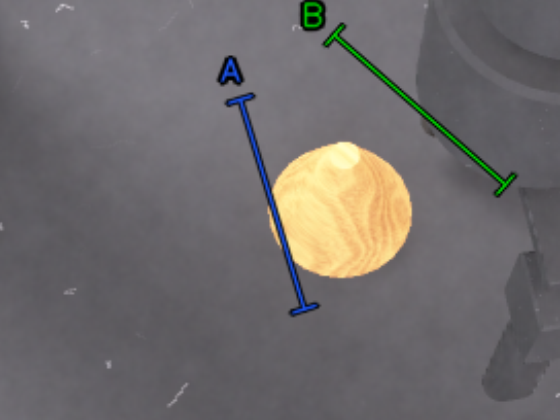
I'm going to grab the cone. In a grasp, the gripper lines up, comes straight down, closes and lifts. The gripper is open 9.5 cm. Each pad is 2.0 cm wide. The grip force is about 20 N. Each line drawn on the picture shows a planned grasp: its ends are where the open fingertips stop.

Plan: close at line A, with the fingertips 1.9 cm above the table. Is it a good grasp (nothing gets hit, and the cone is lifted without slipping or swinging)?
No.
